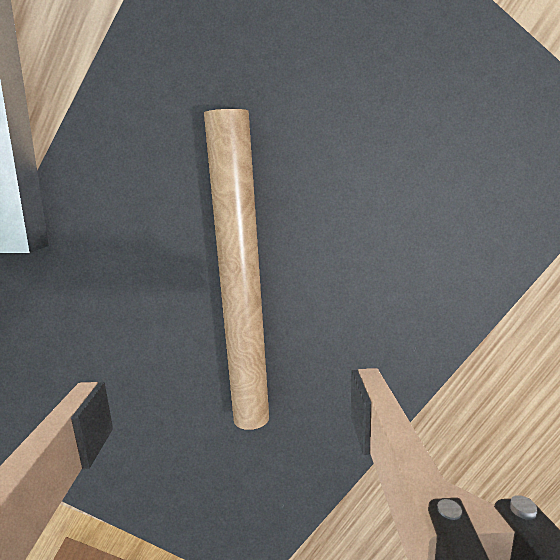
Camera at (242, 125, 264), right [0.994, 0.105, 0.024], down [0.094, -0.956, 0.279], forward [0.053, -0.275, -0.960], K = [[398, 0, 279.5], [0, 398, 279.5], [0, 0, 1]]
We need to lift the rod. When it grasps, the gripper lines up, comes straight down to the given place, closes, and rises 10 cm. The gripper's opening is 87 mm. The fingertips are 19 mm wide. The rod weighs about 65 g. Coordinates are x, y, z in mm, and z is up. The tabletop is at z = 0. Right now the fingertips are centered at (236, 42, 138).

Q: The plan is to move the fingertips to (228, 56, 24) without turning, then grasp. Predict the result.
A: It slips out of the fingers as they lift.

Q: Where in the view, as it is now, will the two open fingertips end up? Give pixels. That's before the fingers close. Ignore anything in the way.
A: (167, 279) and (306, 272)

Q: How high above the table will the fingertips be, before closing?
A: 24 mm

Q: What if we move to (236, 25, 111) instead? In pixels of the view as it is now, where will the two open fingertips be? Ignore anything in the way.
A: (135, 403) and (333, 393)

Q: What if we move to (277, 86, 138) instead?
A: (233, 303) and (490, 291)

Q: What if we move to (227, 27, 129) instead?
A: (93, 426) and (316, 415)

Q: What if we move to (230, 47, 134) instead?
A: (95, 388) and (334, 377)

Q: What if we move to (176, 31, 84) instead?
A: (28, 352) and (205, 344)

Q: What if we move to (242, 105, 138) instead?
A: (127, 235) and (400, 223)

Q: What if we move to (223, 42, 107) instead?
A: (105, 362) and (307, 352)
